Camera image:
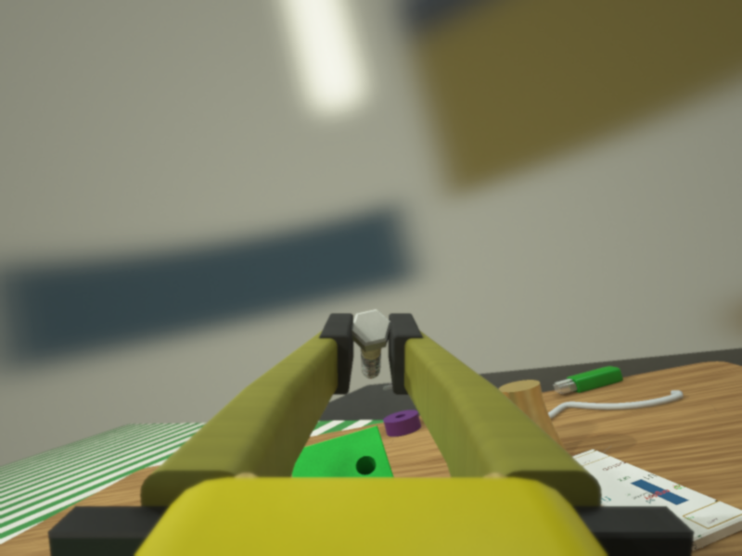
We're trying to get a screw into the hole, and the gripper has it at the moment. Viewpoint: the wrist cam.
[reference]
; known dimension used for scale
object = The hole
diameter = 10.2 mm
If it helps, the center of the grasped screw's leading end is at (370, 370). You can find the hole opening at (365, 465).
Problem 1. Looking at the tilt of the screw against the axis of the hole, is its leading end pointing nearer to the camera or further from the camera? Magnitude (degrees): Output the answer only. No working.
further, 23°
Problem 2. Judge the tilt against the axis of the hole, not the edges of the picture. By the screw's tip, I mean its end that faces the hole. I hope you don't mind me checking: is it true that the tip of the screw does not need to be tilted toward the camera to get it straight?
No
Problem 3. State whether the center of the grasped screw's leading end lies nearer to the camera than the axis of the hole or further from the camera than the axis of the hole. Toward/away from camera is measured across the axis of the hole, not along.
further
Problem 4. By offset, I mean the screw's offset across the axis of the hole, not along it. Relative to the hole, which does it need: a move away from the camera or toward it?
toward
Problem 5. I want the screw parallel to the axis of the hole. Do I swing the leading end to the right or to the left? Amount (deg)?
right, 3°
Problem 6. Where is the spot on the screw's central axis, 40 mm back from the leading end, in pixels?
(370, 334)
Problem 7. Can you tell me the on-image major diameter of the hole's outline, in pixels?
21 px
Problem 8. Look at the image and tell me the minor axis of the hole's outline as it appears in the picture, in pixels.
19 px
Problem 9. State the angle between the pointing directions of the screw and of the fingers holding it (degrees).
43°
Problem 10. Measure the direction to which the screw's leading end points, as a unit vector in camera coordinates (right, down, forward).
[0.00, 0.58, 0.81]
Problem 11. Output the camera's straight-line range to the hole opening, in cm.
21.3 cm
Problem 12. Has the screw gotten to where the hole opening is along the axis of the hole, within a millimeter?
no
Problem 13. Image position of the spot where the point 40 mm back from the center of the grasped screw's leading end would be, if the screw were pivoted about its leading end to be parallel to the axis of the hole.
(360, 307)
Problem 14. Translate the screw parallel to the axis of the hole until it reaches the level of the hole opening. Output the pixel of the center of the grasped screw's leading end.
(378, 412)
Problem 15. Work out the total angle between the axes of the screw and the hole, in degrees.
24°
